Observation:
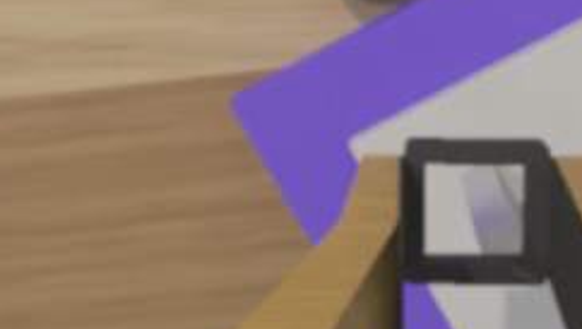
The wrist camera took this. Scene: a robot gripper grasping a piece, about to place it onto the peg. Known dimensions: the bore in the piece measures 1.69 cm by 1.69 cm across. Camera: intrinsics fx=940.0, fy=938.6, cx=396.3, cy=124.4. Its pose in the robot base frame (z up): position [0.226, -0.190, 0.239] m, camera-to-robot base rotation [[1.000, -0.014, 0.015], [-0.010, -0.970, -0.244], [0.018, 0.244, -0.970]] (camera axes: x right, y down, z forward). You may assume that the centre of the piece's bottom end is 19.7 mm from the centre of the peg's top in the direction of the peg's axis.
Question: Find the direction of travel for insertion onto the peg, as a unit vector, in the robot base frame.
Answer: [0.00, 0.00, -1.00]

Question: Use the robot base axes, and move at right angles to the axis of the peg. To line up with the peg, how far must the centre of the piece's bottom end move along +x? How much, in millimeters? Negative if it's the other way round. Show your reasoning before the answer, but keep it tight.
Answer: Move right ≈ 3.2 mm, along [0.95, 0.31, 0.00]
Move farther from the camera ≈ 18.4 mm, along [0.31, -0.95, 0.00]
x: 3.2 × 0.95 + 18.4 × 0.31 = 8.7 mm
So: +8.7

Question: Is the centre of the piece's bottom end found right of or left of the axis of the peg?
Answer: Left

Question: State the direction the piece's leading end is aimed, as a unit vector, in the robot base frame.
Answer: [0.02, -0.10, -0.99]

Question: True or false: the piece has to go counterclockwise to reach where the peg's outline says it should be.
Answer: True.

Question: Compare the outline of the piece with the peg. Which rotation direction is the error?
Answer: Clockwise

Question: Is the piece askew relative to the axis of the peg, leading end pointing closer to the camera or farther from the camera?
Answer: Farther

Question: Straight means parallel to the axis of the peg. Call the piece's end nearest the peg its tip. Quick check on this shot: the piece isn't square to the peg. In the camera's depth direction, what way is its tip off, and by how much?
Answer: Away from the camera, 6°

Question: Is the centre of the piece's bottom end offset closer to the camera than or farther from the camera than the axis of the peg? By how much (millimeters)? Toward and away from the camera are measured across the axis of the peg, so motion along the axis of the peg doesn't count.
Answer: 18.4 mm closer

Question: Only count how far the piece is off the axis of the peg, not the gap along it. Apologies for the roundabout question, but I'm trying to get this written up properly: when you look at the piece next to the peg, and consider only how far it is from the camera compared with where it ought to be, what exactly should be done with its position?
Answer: Move it farther from the camera
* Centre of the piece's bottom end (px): (473, 205)
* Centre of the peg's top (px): (506, 251)
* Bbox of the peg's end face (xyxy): [477, 223, 536, 279]
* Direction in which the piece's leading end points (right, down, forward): [0.01, -0.14, 0.99]
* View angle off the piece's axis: 14 degrees
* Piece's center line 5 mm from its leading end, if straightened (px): (476, 215)
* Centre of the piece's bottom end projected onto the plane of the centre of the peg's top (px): (463, 172)
